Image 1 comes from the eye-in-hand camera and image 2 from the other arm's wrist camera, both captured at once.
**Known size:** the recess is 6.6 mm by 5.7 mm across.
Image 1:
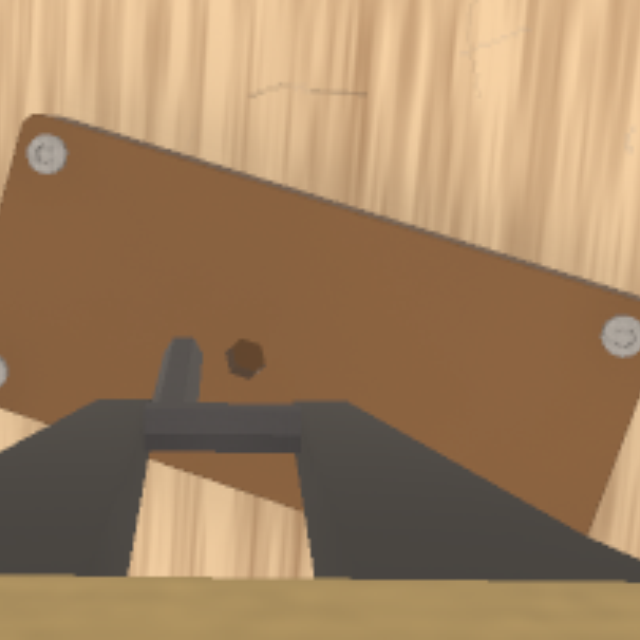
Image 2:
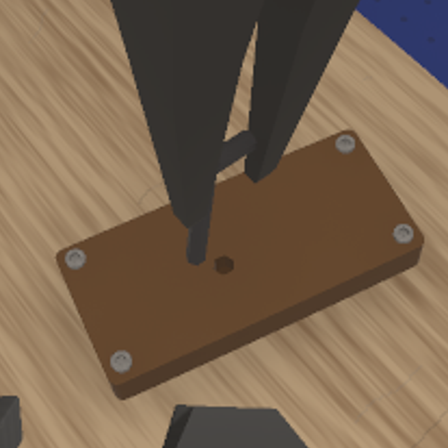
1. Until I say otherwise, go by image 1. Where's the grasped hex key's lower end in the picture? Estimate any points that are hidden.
(183,353)

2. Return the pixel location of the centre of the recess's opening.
(245,359)

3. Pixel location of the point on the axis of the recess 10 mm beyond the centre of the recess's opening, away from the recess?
(236,370)

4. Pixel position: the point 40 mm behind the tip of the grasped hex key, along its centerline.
(171,424)

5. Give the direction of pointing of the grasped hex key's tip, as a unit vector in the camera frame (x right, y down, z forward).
[0.01, -0.17, 0.98]

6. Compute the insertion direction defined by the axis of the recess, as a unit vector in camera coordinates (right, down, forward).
[0.16, -0.14, 0.98]

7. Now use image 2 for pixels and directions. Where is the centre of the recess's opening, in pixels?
(223,265)

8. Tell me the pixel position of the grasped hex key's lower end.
(195,257)

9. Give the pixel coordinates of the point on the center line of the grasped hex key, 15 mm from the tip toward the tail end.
(199,227)

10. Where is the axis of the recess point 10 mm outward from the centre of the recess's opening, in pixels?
(222,248)

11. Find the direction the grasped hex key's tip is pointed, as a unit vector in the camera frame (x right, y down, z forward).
[-0.16, 0.56, 0.81]

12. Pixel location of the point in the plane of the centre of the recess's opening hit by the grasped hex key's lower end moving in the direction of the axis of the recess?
(198,275)

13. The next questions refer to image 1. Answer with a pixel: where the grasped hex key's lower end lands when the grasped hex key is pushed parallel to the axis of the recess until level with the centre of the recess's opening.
(196,341)

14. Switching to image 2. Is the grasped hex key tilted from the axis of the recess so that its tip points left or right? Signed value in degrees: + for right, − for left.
-8

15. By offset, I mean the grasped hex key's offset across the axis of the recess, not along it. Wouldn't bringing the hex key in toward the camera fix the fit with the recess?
No

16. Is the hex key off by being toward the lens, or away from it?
Toward the lens, 2.3 mm.

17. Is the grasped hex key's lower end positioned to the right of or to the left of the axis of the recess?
Left

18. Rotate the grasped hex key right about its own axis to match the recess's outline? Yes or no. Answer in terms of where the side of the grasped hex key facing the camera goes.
No

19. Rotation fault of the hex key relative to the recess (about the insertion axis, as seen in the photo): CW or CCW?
CCW

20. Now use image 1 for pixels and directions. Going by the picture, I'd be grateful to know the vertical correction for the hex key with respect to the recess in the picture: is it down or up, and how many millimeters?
Down, 2.5 mm
